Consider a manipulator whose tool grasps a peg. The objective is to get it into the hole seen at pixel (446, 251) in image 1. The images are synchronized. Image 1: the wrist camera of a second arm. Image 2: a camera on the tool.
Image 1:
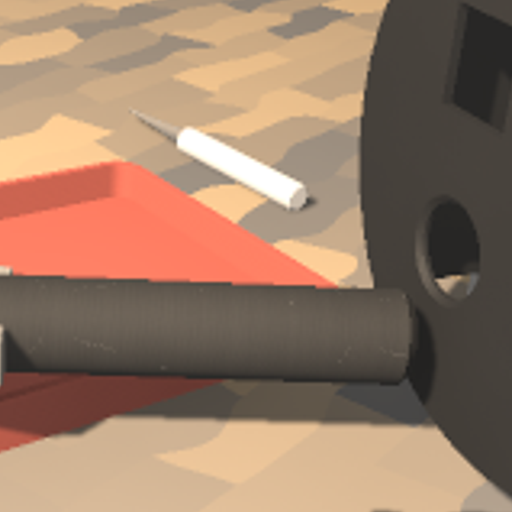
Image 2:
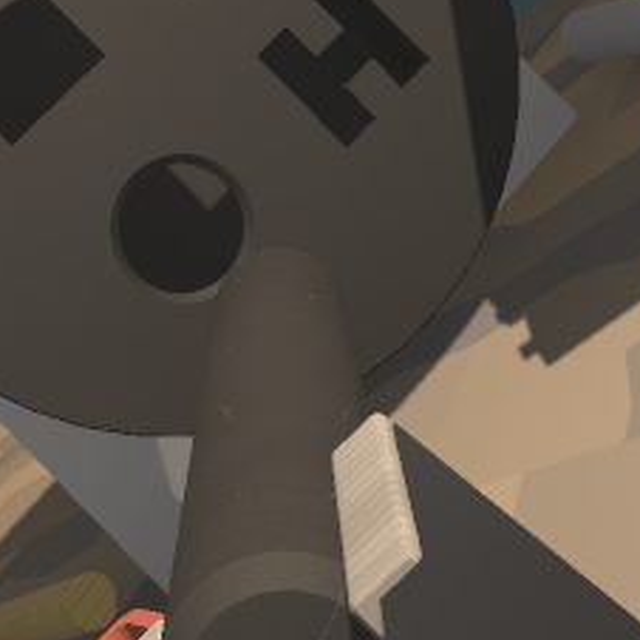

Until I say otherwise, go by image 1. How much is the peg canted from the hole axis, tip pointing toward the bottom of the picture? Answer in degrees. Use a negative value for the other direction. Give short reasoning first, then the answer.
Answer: Tip at [407, 337]
50 mm back along its center line: [174, 329]
If it were straight, that would be at [193, 371]
The difference has a component of 43.1 px toward the top of the picture
At about 4.89 px/mm, that's 43.1 / 4.89 = 8.8 mm
Its rear end leans asin(8.8 / 50) = 10° that way, so its tip points toward the bottom of the picture
=> 10
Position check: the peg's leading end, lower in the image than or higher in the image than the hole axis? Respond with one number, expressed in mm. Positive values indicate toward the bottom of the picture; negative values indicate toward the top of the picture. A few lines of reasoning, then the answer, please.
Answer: Tip at [407, 337], hole at [446, 251]
Gap along the axis ≈ 6.7 mm
Pushed straight in, it lands at [433, 333]
Its miss has a component of 79.0 px toward the bottom of the picture
Scale that way ≈ 4.72 px/mm
Offset = 79.0 / 4.72 = 16.7 mm
=> 16.7
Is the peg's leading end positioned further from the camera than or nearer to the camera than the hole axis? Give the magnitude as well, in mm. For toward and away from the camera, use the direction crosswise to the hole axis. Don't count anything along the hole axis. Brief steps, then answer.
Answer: Tip at [407, 337], hole at [446, 251]
Gap along the axis ≈ 6.7 mm
Pushed straight in, it lands at [433, 333]
Its miss has a component of 24.0 px further from the camera
Scale that way ≈ 2.64 px/mm
Offset = 24.0 / 2.64 = 9.1 mm
=> further, 9.1 mm
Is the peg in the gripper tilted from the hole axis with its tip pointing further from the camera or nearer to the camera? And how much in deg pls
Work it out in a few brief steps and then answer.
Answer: If it were straight, the peg would be seen about 58° from end-on
It's seen about 76° from end-on
Its rear end leans 76 - 58 = 18° further from the camera, so its tip points nearer to the camera
=> nearer, 18°
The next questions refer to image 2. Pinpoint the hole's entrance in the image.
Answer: [183, 227]
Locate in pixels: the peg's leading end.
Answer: [280, 309]
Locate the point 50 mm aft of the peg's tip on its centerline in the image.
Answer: [283, 430]
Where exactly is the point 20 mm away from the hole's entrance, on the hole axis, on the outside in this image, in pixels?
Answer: [207, 222]
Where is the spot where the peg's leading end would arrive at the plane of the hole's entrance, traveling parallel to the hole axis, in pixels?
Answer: [269, 308]
